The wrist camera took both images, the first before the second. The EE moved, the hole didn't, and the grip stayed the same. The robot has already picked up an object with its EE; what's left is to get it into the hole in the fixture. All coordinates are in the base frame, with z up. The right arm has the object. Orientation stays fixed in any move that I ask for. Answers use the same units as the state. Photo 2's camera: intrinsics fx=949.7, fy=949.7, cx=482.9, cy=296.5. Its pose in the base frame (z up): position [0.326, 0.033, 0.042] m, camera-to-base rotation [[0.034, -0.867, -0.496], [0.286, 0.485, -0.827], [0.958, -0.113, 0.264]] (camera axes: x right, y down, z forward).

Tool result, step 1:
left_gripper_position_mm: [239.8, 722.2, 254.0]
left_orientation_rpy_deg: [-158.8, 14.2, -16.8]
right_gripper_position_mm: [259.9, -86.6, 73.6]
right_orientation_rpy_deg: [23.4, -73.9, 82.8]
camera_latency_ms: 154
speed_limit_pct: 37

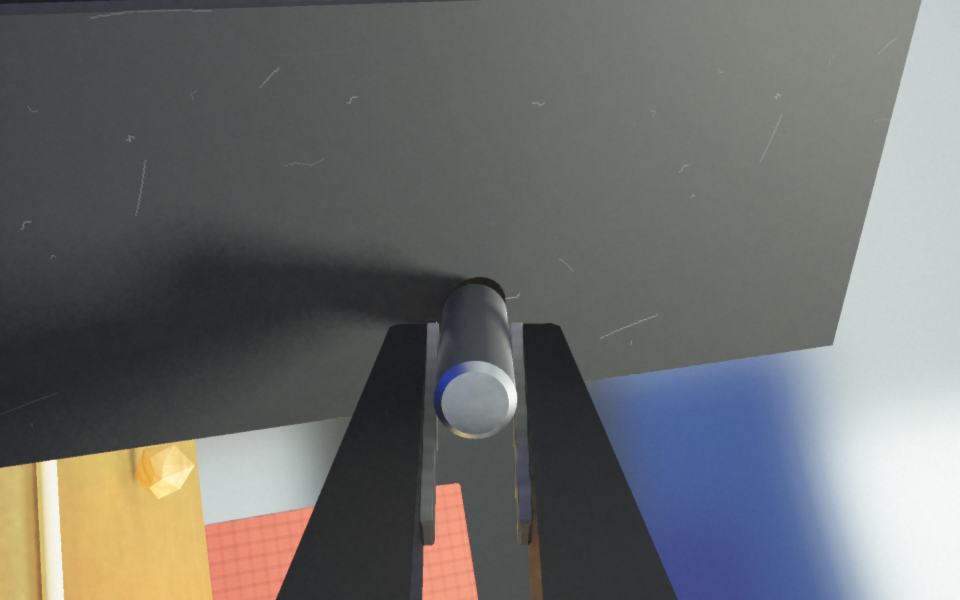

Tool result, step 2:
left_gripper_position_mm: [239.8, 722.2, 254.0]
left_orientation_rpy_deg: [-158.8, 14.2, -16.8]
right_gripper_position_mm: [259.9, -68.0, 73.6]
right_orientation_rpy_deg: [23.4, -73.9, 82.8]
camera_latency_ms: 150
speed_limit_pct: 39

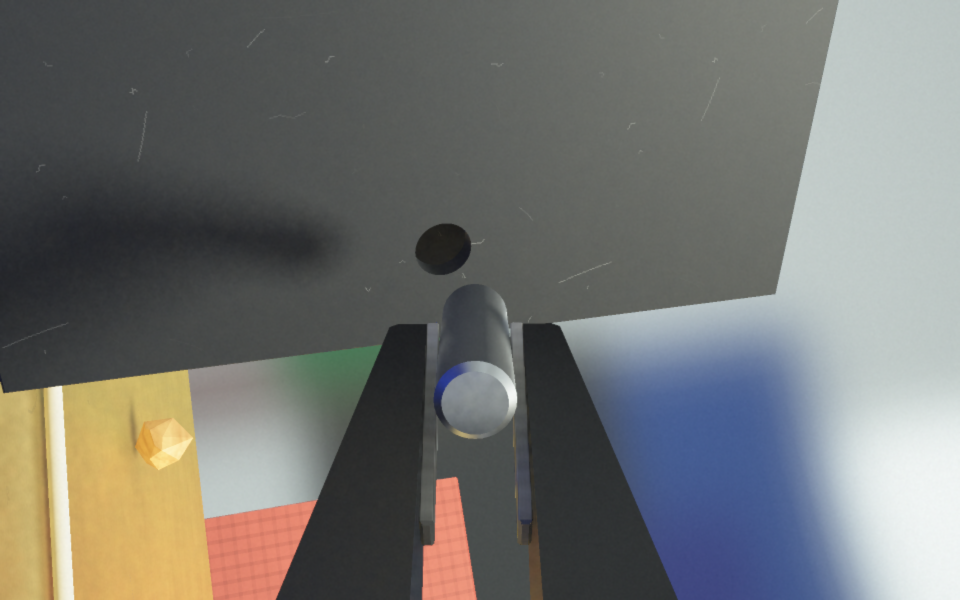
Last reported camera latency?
150 ms
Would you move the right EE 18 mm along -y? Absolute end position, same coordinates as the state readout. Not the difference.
[259.9, -86.0, 73.6]
